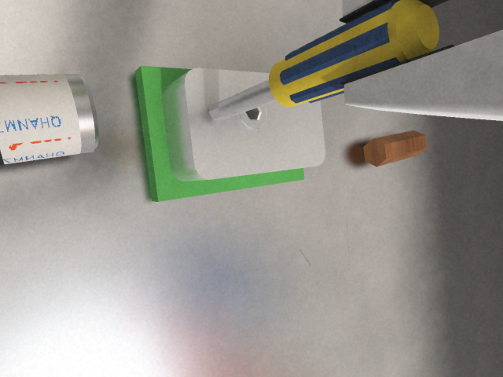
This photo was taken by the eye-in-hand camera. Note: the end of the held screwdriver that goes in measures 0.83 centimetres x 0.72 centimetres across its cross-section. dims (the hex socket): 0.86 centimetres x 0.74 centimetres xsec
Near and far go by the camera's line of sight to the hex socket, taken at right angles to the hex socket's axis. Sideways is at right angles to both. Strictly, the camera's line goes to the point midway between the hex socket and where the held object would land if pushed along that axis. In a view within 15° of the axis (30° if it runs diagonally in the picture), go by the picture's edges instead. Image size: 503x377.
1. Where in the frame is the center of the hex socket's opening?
[253, 111]

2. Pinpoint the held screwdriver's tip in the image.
[215, 112]

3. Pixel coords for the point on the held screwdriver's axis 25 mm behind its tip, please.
[244, 101]

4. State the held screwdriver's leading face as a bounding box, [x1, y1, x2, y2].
[209, 106, 222, 119]

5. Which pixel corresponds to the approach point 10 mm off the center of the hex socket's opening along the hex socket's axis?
[265, 107]

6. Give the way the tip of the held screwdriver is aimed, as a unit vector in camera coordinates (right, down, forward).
[-0.56, 0.01, 0.83]

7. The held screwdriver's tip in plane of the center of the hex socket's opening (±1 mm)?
Yes

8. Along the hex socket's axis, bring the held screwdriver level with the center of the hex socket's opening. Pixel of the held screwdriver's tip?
[215, 112]

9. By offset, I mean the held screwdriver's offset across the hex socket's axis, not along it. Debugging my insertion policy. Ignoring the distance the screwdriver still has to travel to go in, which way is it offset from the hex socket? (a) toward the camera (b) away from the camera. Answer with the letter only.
a

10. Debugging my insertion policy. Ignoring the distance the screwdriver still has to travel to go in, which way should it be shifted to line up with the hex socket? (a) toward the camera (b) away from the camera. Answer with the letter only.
b

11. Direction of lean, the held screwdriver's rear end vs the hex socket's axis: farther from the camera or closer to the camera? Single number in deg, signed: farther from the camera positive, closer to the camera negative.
0.1

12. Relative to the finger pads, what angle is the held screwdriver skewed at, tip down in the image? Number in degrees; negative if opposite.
0.2

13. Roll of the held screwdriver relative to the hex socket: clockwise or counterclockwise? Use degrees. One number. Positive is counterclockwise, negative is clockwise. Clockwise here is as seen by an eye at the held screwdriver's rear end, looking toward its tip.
-5.9
